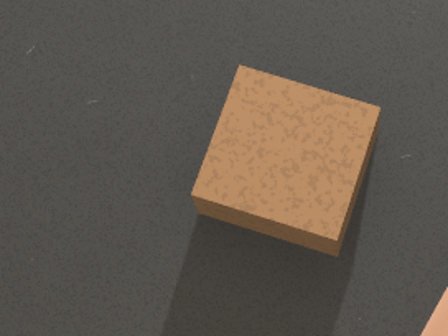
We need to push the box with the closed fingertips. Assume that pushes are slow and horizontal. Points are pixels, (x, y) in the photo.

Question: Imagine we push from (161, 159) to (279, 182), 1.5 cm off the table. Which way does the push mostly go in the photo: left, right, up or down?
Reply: right

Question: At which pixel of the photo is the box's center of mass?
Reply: (288, 160)

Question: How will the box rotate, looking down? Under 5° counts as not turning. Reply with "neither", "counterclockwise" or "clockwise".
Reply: counterclockwise
